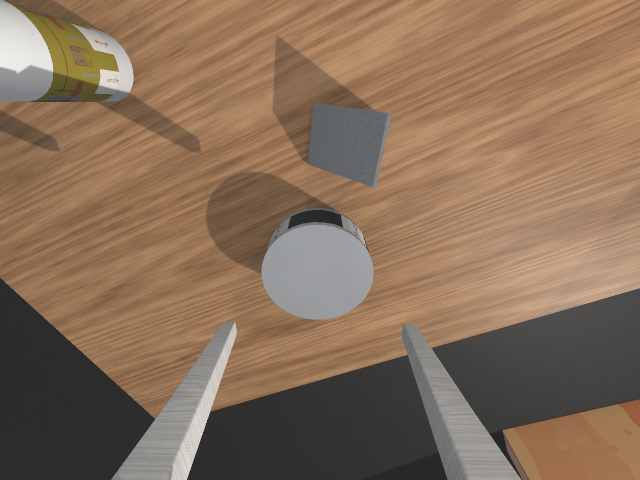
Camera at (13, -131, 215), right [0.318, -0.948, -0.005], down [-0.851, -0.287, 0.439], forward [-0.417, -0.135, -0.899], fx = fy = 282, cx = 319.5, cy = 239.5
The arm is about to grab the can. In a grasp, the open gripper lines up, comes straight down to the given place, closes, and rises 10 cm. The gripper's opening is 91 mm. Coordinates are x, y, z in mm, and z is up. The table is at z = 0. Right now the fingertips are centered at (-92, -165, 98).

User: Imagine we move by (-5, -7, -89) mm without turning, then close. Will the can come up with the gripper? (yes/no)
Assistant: no

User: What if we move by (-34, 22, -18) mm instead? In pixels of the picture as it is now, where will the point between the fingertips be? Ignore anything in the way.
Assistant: (270, 338)

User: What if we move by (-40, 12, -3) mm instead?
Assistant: (279, 367)
